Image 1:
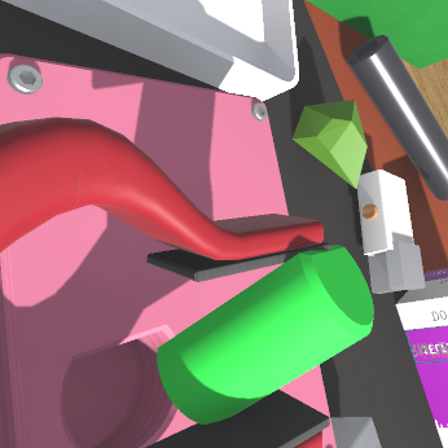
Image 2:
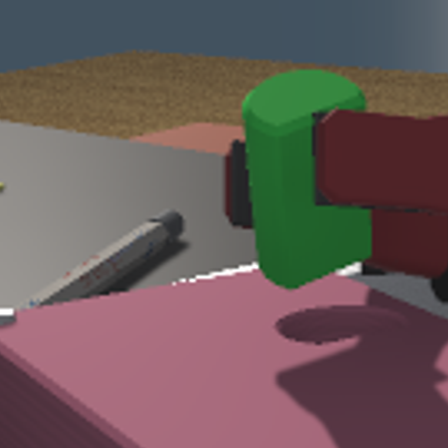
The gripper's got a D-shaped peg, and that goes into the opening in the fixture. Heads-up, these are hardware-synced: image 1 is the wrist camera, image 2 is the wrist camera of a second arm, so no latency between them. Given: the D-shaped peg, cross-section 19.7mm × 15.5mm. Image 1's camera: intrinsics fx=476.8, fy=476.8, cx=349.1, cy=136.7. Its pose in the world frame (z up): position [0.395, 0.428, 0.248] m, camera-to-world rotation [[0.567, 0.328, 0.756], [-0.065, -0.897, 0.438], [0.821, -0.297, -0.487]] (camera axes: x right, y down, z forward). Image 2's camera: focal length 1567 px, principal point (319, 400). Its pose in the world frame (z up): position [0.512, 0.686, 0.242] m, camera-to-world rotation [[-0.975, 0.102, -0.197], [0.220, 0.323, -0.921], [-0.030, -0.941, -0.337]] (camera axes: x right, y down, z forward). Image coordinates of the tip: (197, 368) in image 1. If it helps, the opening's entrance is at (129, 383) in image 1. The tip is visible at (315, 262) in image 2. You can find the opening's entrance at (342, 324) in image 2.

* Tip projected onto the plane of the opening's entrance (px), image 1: (154, 372)
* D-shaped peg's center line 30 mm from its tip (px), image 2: (304, 111)
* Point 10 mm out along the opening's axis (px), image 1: (164, 380)
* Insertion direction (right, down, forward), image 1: [-0.82, 0.30, 0.49]
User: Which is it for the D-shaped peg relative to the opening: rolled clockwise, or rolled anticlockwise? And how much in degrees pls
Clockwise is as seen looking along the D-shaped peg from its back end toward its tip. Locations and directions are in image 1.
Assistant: Anticlockwise, 1°
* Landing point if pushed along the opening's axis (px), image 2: (317, 329)
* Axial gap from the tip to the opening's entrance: 12.2 mm
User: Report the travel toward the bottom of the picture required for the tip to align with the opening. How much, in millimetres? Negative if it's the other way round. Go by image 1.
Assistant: 1.5
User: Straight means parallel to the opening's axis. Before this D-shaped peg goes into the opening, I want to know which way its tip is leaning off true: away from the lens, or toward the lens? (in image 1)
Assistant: Toward the lens
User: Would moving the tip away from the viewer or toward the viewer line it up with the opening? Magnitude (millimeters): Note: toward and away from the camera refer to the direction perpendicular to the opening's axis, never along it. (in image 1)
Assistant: Toward, 4.9 mm
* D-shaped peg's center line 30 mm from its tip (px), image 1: (330, 282)
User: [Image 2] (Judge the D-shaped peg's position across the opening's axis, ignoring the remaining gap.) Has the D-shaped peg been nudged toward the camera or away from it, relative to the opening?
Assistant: Toward it
